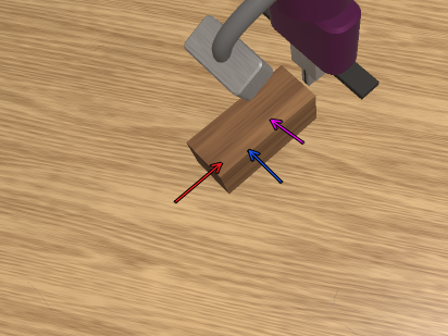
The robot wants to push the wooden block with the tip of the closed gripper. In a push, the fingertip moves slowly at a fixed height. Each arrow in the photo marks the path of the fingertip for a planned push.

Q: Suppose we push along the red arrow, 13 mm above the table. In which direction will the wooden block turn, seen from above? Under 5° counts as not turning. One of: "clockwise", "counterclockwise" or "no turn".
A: no turn
